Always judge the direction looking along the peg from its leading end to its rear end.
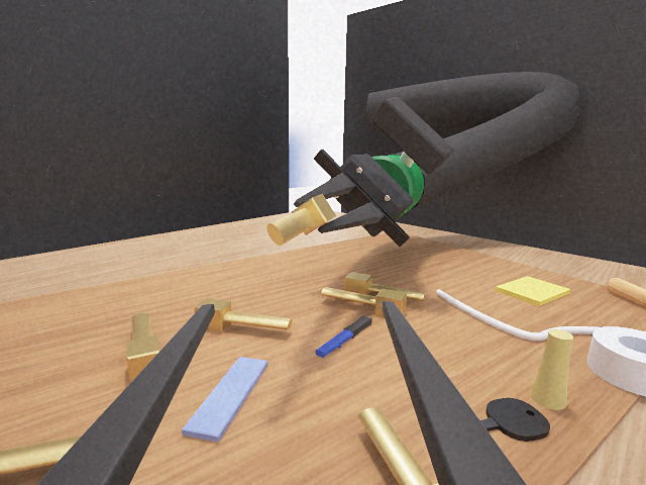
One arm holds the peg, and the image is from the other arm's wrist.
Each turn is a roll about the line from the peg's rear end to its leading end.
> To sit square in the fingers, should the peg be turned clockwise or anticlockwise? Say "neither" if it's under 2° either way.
anticlockwise
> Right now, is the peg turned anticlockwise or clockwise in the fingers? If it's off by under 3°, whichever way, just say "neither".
clockwise
